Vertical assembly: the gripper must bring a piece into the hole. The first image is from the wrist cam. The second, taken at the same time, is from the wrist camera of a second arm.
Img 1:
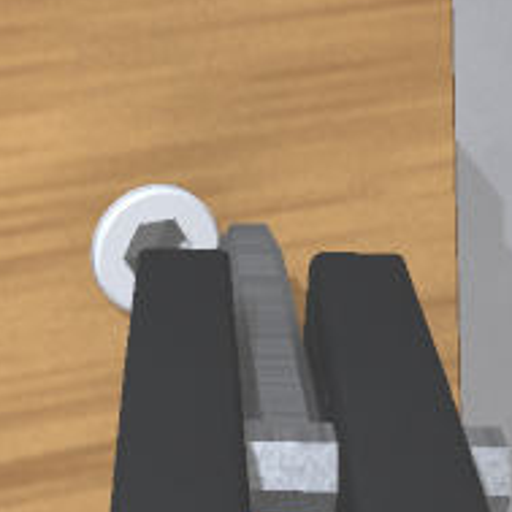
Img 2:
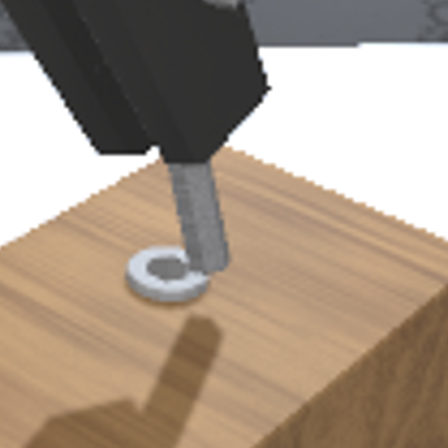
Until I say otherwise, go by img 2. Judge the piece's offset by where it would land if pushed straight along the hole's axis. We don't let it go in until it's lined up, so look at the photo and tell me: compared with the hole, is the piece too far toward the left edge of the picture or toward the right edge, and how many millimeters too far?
Toward the right edge, 6.0 mm
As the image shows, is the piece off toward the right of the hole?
Yes
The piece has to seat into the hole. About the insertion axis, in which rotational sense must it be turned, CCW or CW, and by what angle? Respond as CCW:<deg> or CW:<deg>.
CCW:4.1
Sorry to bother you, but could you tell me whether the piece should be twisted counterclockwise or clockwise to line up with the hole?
Counterclockwise
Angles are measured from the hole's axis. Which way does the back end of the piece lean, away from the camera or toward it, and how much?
Away from the camera, 10.5 degrees.
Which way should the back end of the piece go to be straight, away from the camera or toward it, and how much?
Toward the camera, 10.5 degrees.
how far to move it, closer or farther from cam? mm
farther, 3.9 mm
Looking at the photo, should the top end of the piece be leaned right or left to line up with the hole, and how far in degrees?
Right, 15.0°
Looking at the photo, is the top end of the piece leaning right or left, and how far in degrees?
Left, 15.0°
